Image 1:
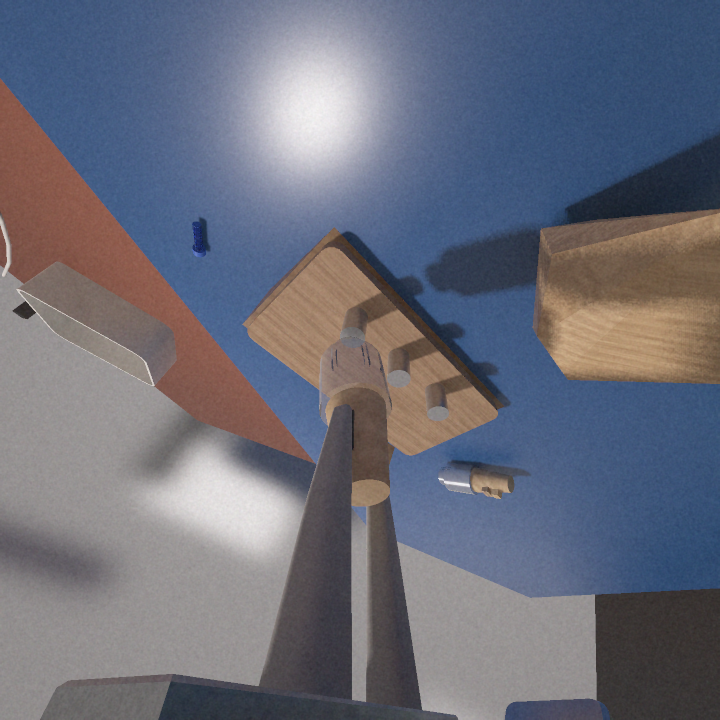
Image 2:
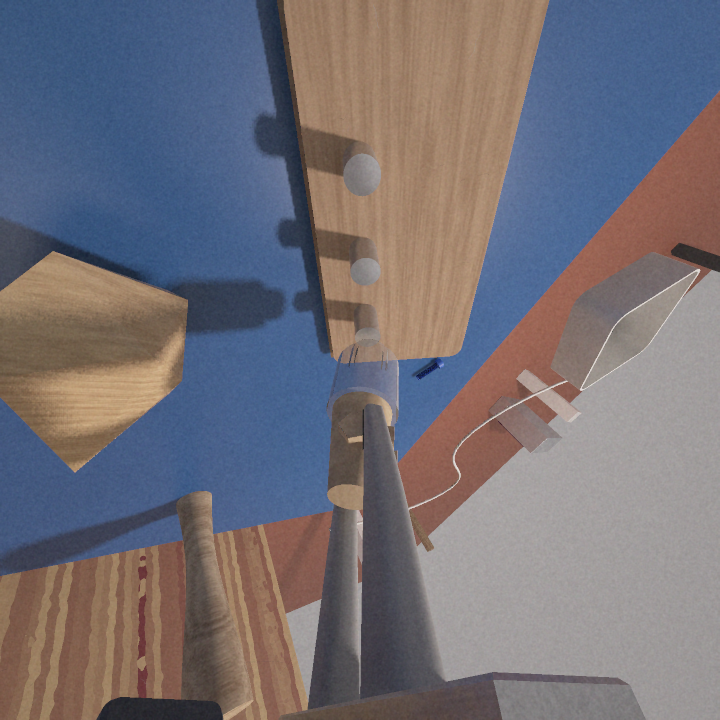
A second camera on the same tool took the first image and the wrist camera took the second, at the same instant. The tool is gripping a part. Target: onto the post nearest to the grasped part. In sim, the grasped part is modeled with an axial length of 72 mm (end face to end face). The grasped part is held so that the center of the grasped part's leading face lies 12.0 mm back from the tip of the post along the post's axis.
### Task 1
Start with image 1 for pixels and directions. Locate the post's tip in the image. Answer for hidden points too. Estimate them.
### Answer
[352, 337]
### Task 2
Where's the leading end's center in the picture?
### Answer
[349, 352]
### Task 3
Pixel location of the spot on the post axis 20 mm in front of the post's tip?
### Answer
[347, 362]
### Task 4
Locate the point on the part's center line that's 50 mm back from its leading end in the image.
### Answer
[358, 435]
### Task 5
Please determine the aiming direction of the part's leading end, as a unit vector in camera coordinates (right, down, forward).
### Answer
[-0.09, -0.60, 0.79]
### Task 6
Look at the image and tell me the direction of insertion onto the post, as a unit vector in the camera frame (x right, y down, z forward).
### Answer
[0.09, -0.62, 0.78]
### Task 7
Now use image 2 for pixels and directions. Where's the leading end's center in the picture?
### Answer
[369, 353]
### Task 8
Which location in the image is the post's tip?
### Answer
[367, 337]
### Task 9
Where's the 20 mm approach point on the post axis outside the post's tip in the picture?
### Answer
[370, 365]
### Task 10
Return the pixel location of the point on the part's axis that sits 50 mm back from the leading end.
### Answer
[358, 439]
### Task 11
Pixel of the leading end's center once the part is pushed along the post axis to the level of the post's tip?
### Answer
[367, 337]
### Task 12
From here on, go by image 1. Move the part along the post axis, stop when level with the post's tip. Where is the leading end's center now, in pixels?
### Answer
[352, 337]
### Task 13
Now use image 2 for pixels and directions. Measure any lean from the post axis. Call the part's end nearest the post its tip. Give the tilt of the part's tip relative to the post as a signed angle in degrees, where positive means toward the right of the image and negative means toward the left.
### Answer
+8.0°
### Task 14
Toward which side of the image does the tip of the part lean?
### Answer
Right
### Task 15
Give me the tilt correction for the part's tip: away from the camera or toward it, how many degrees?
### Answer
Toward the camera, 7.0°
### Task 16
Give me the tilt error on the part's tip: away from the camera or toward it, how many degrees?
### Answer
Away from the camera, 7.0°
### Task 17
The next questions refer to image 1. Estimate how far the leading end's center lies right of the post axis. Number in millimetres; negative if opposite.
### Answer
0.0
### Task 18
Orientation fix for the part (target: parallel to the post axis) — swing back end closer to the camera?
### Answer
No
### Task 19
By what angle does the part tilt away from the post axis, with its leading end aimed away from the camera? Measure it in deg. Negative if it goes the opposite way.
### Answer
+3.0
